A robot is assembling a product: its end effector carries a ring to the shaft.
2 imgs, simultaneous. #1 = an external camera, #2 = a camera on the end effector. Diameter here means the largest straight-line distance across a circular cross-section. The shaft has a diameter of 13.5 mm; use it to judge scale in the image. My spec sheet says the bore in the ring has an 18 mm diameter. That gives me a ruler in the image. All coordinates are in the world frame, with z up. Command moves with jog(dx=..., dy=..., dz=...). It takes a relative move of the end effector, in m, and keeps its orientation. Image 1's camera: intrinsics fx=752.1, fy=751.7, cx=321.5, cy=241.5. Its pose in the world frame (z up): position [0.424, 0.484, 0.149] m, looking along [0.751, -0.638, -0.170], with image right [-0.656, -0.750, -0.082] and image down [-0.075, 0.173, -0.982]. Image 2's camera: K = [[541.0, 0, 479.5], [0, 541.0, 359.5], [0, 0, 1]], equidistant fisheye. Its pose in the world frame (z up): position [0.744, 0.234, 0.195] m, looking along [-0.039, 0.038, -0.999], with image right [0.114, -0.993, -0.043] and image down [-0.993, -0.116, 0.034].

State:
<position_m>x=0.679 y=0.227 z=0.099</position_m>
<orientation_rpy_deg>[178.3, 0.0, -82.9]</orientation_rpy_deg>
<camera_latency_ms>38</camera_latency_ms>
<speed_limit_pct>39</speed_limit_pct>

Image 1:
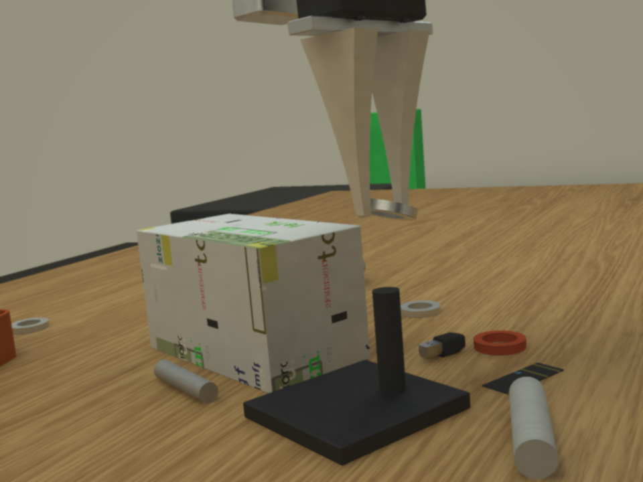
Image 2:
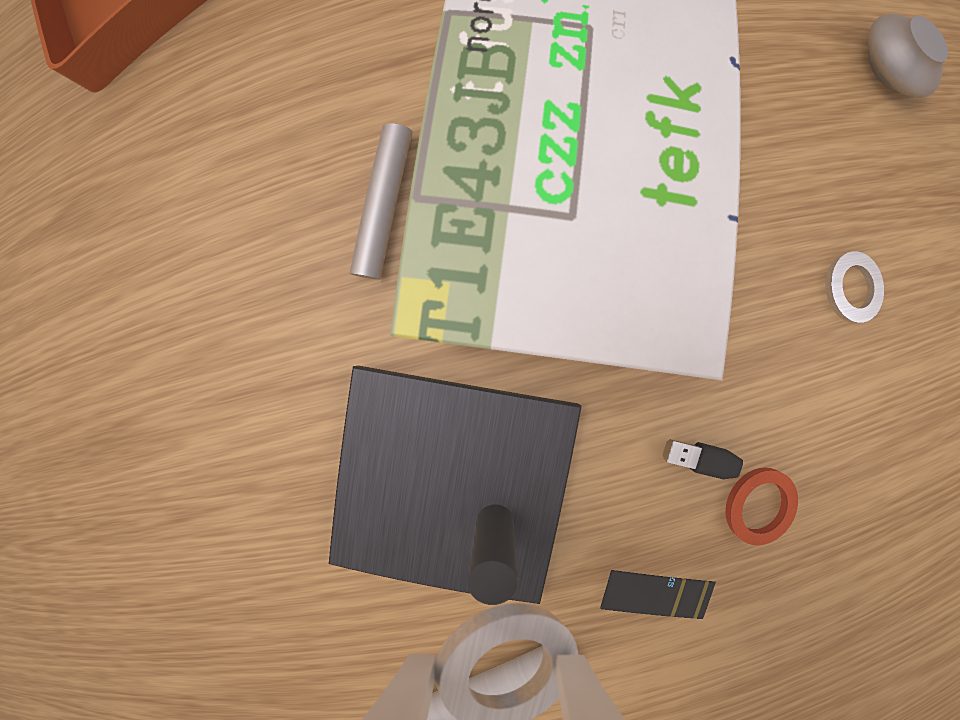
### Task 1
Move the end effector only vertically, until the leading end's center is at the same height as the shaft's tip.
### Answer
jog(dx=0.000, dy=0.000, dz=-0.037)

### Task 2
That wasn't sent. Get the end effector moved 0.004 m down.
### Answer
jog(dx=0.000, dy=0.000, dz=-0.004)

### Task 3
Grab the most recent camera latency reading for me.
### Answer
38 ms
